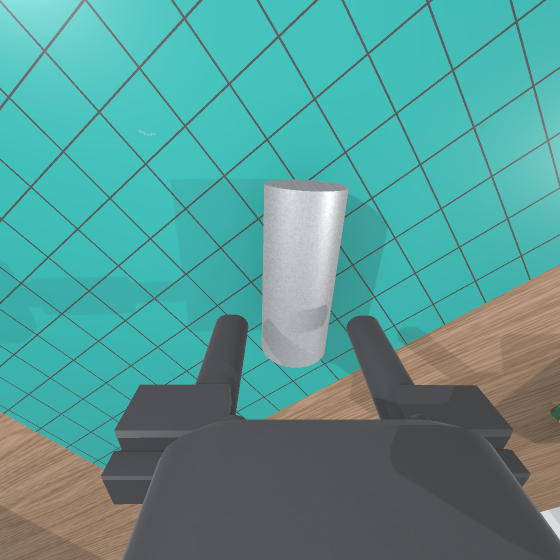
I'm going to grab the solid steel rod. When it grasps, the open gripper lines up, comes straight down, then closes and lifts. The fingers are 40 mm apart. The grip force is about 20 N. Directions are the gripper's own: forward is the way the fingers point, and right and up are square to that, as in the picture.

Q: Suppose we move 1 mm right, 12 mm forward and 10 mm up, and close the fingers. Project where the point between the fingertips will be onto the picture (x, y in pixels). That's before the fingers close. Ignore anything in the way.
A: (298, 288)

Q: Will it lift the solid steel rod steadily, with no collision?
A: No.
